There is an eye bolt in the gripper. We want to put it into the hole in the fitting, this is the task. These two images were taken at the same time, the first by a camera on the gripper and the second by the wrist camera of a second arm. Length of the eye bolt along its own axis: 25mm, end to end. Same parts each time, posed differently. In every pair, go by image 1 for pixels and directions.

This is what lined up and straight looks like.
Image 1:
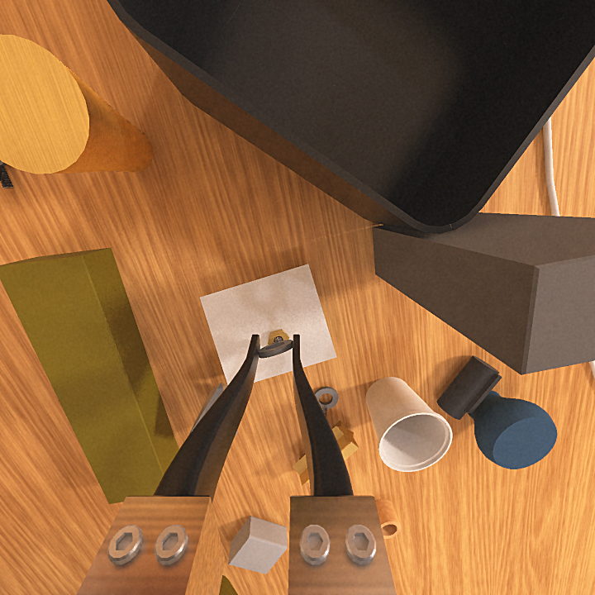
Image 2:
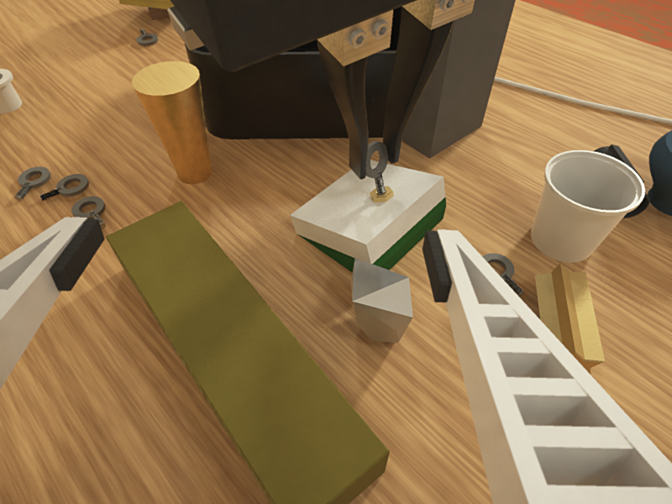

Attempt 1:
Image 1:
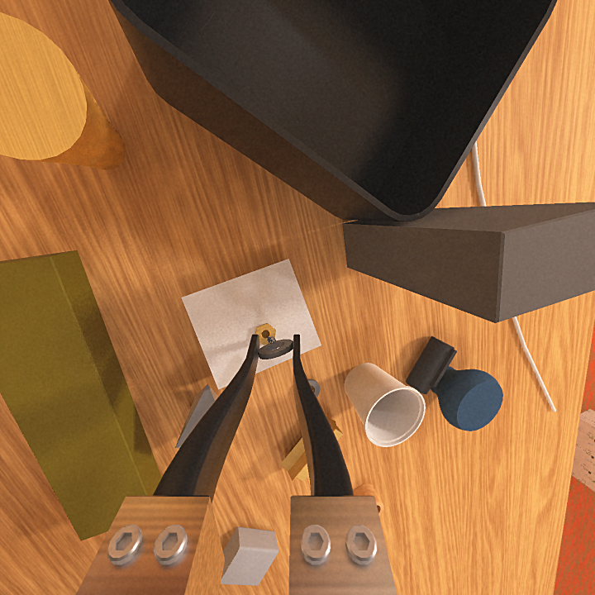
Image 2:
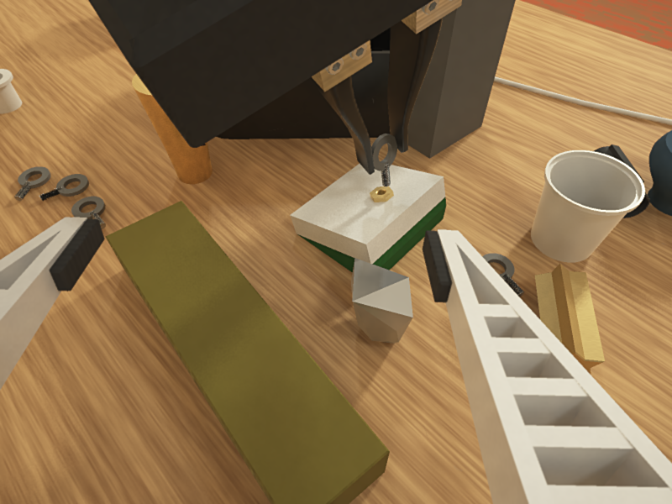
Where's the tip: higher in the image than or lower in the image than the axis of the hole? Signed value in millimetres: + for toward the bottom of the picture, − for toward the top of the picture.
2
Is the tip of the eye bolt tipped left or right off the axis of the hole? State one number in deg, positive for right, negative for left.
-2
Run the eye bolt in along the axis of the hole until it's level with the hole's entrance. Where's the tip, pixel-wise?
[270, 338]
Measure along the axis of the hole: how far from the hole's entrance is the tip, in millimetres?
4 mm

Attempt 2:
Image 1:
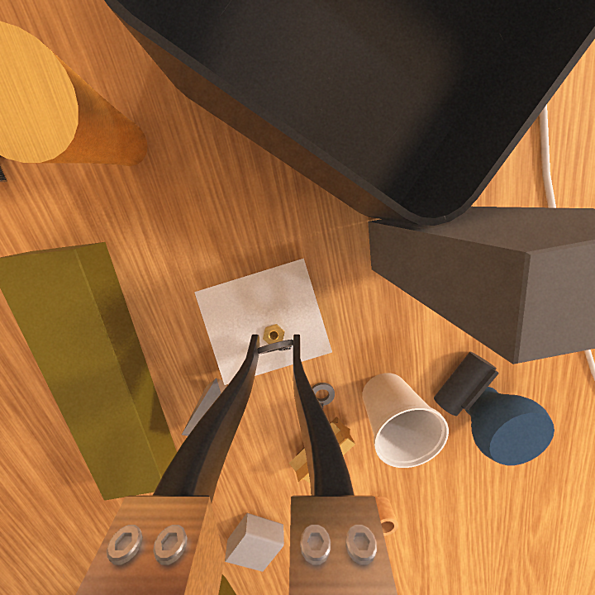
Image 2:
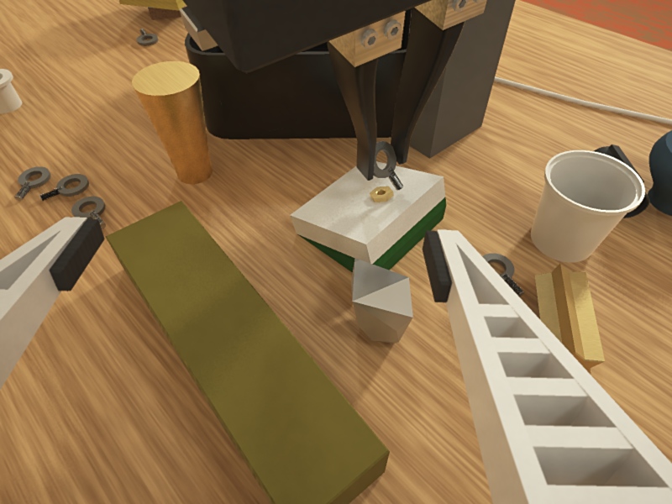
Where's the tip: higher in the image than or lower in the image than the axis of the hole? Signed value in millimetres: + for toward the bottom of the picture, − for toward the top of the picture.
5
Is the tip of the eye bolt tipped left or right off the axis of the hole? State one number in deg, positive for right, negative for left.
17
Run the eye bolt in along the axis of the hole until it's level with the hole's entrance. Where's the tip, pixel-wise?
[288, 345]
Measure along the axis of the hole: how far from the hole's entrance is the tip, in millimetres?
1 mm

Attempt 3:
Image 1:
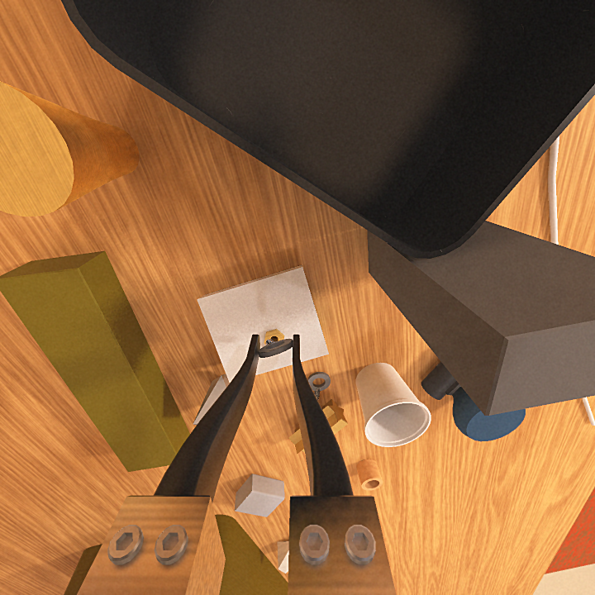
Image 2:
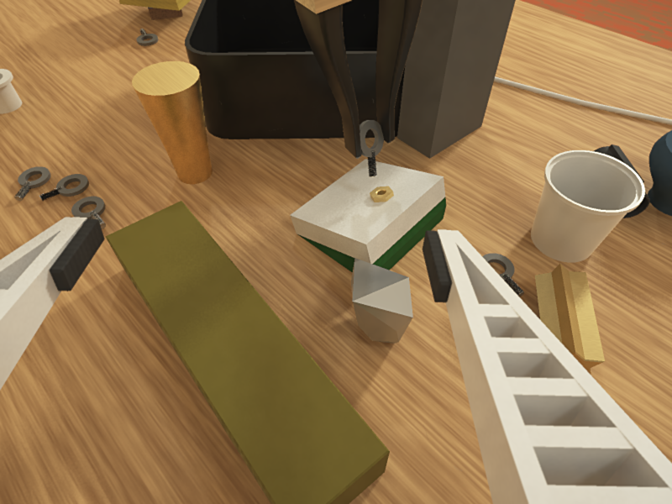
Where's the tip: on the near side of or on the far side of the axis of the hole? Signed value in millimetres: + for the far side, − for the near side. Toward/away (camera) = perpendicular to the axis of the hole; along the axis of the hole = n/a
-1
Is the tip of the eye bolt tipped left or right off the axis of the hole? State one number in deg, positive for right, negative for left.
-11
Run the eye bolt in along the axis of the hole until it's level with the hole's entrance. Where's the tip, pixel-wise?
[270, 336]
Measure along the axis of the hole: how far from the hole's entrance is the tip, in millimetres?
9 mm

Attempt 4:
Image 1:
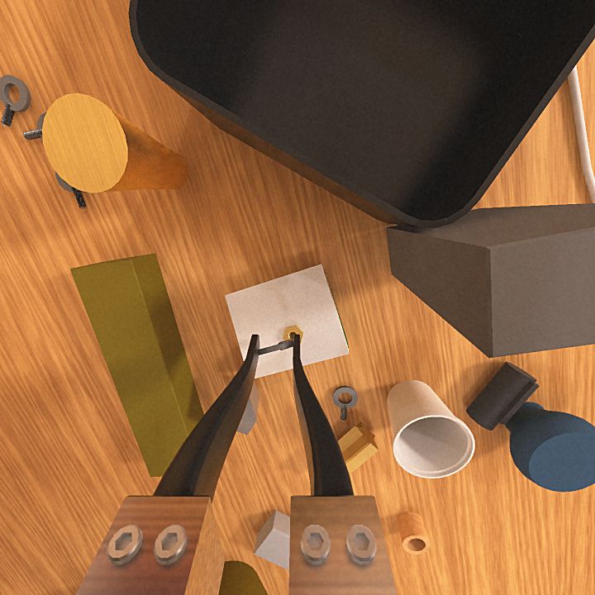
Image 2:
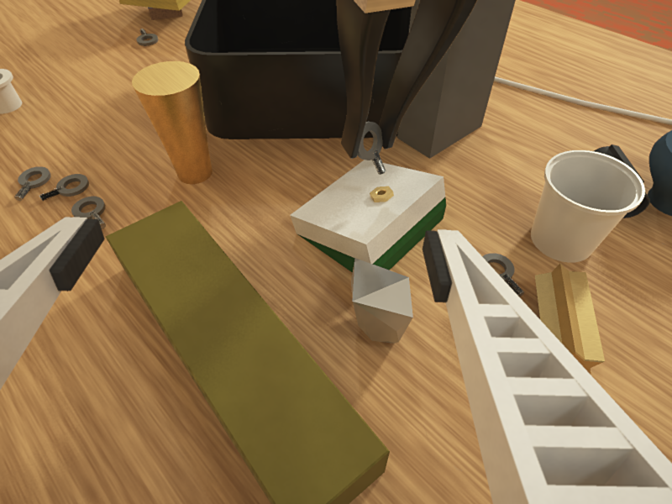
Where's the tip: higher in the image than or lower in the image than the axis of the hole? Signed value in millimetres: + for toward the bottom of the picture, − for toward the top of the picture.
2
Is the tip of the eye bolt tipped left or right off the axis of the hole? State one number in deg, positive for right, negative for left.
11
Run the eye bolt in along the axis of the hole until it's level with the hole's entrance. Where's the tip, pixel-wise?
[295, 339]
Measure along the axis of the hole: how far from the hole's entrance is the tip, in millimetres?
11 mm

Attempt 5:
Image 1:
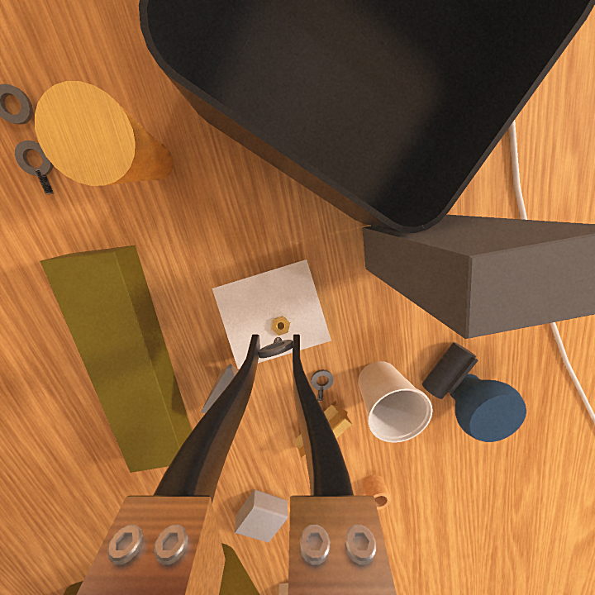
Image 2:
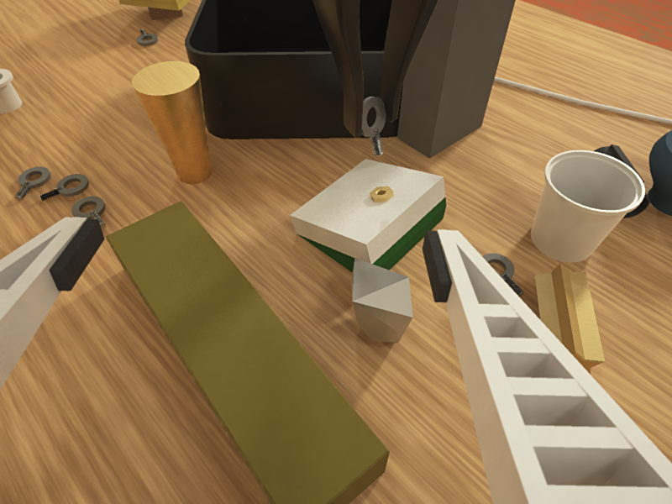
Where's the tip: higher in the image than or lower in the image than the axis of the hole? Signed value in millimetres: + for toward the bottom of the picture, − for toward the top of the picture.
4
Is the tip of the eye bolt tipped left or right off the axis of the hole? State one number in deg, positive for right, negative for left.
0
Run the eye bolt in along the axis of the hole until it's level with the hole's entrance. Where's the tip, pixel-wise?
[280, 333]
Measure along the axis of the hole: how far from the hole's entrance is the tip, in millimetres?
22 mm
